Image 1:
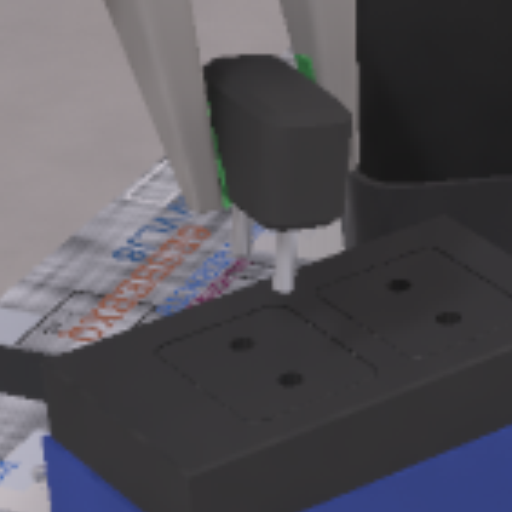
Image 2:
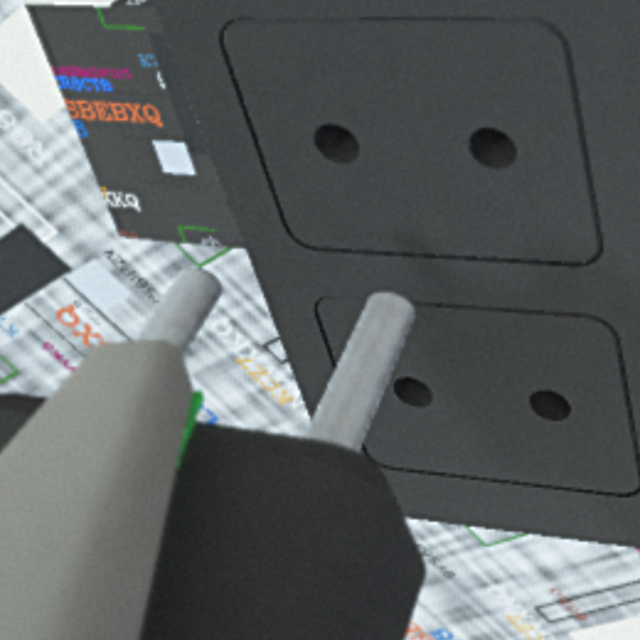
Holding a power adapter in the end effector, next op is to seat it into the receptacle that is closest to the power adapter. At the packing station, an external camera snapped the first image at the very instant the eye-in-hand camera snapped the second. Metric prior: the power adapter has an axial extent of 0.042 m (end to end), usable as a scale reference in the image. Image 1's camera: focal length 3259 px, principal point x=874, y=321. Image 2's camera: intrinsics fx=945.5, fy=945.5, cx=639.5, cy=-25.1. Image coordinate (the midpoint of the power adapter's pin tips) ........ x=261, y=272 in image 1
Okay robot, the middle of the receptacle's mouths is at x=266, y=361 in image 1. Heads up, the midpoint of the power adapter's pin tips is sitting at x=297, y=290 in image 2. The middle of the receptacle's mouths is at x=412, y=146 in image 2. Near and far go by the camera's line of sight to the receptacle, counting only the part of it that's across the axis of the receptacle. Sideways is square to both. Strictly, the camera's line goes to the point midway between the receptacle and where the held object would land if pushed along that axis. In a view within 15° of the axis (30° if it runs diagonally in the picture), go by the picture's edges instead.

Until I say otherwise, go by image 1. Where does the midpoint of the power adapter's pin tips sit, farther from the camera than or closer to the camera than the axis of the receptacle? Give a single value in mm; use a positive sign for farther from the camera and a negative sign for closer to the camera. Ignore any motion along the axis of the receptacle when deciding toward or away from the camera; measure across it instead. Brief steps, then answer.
Image 1: tip at x=261, y=272, receptacle at x=266, y=361
Image 2: tip at x=297, y=290, receptacle at x=412, y=146
Let g be the gap along the axis, d the offset away from image 1's camera, and s the offset to the right in image 1
s ≈ 0.8 mm
In image 1 it looks 18.5 mm out along the axis: 0.87 g + 0.5 d = 18.5
In image 2 it looks -1.2 mm across the axis (right is positive): 0.98 d + 0.18 s = -1.2
Solving: g = 22.1 mm, d = -1.4 mm
Final answer: -1.4
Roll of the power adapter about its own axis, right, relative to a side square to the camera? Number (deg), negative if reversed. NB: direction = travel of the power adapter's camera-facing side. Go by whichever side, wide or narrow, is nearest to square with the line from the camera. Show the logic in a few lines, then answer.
Across its tip, its midline runs from x=252, y=273 to x=270, y=271
Square to the camera, that would run from x=251, y=271 to x=271, y=273
So it's rolled about 29° right
Final answer: 29
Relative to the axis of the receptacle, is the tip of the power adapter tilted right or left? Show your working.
Tip at x=261, y=272
30 mm back along its center line: x=271, y=136
If it were straight, that would be at x=249, y=142
The difference has a component of 22.9 px right
At about 5.03 px/mm, that's 22.9 / 5.03 = 4.6 mm
Its tail end leans asin(4.6 / 30) = 9° that way, so its tip points left
Final answer: Left
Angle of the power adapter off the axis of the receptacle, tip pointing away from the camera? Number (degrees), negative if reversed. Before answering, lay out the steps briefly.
If it were straight, the power adapter would be seen about 61° from end-on
It's seen about 67° from end-on
Its tail end leans 67 - 61 = 6° farther from the camera, so its tip points closer to the camera
Final answer: -6
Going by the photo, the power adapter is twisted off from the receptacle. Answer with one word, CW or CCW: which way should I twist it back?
CCW
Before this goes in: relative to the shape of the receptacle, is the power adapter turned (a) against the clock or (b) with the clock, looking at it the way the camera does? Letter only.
b
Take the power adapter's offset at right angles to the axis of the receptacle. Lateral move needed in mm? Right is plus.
-0.8 mm
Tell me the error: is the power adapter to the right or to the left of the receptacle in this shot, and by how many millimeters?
To the right, 0.8 millimeters
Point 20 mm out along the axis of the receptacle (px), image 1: x=258, y=278
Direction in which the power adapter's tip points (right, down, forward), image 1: [-0.14, 0.91, 0.39]
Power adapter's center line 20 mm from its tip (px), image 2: x=172, y=519
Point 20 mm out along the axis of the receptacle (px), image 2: x=323, y=275
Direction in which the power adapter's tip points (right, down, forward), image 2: [0.18, -0.59, 0.79]
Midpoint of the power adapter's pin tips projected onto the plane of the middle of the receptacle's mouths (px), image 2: x=400, y=145
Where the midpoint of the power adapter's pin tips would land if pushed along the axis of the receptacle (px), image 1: x=270, y=364
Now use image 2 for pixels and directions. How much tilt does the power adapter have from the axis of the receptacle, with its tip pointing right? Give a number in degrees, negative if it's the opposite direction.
-7
